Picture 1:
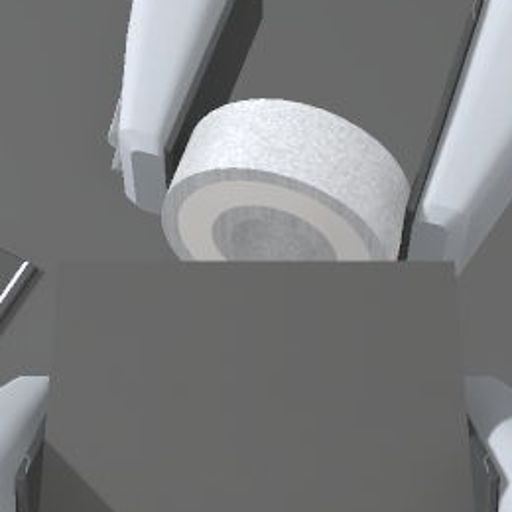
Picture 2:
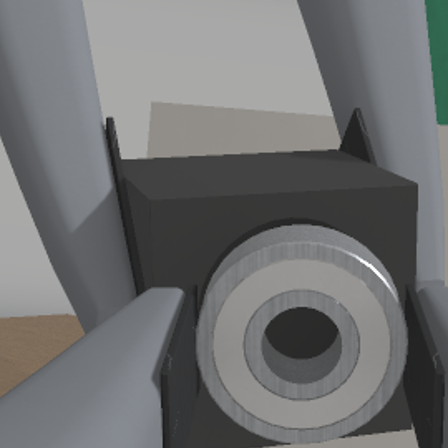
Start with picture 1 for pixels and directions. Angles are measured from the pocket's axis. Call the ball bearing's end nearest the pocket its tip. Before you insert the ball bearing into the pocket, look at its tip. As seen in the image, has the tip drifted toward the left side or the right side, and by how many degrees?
The left side, 17 degrees

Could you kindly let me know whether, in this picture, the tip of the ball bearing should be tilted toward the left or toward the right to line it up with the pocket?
The tip should be tilted toward the right.

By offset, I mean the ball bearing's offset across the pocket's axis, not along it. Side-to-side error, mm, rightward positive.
3 mm

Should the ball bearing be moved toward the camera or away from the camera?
away from the camera

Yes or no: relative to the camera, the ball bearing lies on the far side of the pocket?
No

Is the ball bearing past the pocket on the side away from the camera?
No
